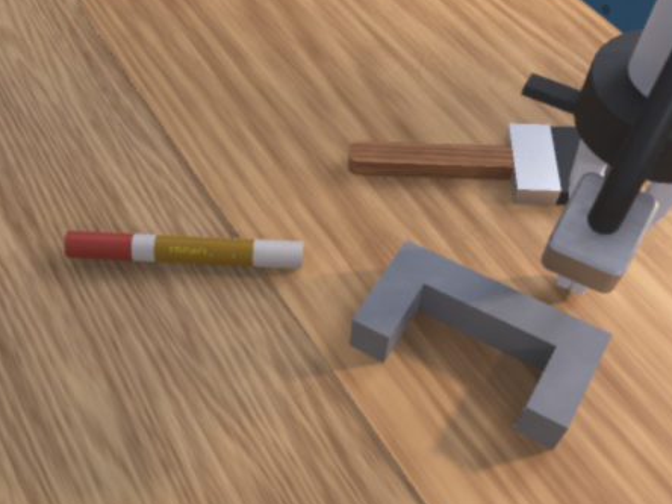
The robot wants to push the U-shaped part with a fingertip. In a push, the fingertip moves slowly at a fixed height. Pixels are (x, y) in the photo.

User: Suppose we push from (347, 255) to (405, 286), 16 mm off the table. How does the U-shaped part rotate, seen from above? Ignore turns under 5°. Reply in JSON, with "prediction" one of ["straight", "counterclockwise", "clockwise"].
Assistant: {"prediction": "straight"}

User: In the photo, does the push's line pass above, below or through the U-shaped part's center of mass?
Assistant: Through it

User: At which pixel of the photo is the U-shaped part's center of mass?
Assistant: (482, 329)

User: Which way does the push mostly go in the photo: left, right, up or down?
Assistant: right
